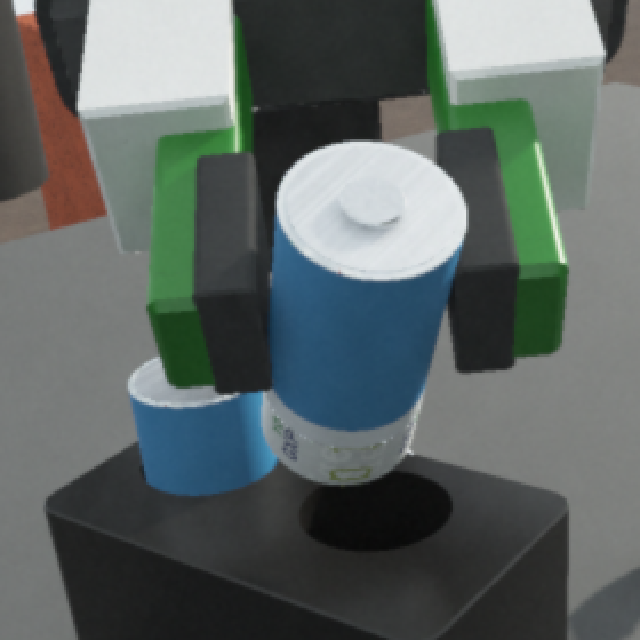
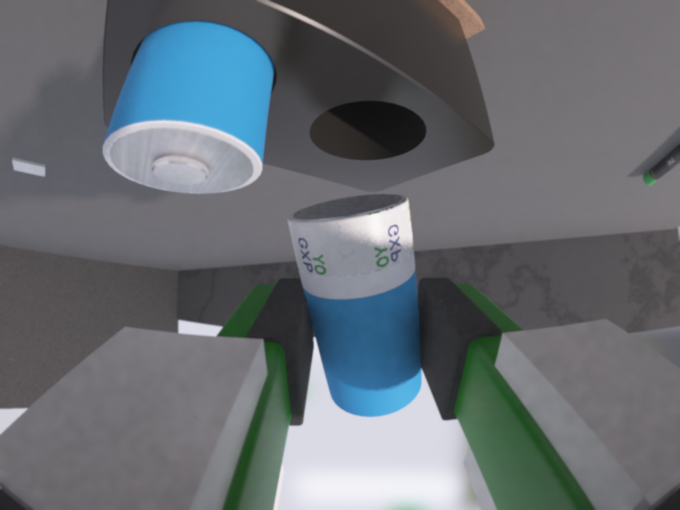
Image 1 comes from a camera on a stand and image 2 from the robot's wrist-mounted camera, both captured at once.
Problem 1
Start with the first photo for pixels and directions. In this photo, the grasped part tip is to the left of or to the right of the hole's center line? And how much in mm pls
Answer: Left, 5.1 mm
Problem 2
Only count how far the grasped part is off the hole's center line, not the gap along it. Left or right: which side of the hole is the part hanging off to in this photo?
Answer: left
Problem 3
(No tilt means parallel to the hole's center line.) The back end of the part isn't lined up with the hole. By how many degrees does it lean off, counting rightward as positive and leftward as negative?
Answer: +9°
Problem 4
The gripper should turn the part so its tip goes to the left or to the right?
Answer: So the tip goes to the right.
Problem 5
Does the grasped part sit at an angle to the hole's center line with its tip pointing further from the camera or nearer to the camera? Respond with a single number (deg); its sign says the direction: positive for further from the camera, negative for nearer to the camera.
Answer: 27
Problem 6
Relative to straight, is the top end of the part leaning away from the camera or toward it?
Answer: It leans 27 degrees toward the camera.
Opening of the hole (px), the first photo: [375, 509]
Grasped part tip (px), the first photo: [337, 422]
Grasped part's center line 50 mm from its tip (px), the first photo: [372, 206]
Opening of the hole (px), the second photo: [368, 135]
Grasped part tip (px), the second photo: [347, 205]
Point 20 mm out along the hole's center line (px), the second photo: [370, 216]
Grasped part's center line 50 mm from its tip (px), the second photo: [375, 383]
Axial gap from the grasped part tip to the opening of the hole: 17.7 mm
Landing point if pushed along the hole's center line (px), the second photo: [346, 133]
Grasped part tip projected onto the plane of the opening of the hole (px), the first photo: [346, 510]
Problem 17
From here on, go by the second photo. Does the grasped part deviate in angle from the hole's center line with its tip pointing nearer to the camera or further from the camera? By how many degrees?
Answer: Nearer, 28°
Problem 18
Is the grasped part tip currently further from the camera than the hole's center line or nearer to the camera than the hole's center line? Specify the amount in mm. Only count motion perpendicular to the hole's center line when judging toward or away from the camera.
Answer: Nearer, 0.7 mm
